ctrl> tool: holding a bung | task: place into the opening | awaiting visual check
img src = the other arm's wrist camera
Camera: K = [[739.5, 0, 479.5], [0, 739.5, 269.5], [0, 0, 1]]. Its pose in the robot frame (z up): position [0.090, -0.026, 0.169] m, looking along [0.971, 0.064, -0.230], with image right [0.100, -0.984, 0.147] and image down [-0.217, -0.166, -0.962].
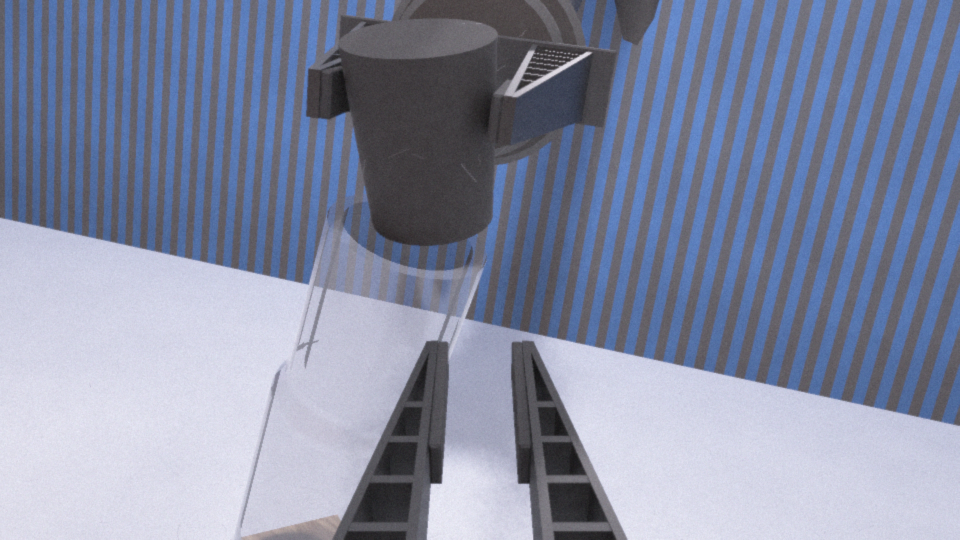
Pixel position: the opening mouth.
(408, 233)
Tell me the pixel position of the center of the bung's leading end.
(432, 216)
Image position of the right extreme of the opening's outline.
(472, 254)
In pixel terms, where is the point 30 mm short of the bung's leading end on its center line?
(422, 86)
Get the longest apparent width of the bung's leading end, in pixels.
121 px
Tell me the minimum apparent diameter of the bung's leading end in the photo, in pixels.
55 px
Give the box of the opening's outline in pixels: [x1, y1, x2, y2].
[342, 200, 472, 270]
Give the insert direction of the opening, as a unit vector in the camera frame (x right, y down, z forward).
[-0.31, 0.84, 0.45]
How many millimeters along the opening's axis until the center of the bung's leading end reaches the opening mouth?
5 mm
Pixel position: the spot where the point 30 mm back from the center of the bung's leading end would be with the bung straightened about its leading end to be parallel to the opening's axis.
(473, 91)
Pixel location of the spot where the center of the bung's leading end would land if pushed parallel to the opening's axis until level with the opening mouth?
(426, 235)
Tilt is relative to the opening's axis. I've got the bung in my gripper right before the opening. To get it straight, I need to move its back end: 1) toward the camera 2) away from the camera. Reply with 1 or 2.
2
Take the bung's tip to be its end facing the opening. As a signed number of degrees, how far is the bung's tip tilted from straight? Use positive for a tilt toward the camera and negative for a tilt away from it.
-4.7°
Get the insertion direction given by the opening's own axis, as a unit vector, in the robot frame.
[0.22, 0.20, -0.95]
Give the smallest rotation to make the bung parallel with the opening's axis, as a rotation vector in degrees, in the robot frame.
[19, 6, 6]
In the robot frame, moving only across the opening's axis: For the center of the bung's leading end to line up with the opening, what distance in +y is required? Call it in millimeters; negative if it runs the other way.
4
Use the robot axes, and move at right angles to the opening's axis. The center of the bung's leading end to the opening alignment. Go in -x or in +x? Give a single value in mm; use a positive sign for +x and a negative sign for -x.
-3
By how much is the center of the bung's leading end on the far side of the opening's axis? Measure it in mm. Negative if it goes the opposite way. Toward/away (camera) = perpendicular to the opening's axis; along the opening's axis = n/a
2
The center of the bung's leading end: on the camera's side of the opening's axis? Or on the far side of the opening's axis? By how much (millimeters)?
far side, 2 mm
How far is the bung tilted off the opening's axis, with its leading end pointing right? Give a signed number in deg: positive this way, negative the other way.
20.3
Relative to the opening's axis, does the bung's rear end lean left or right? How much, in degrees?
left, 20.3°
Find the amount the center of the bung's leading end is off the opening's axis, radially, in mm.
4 mm
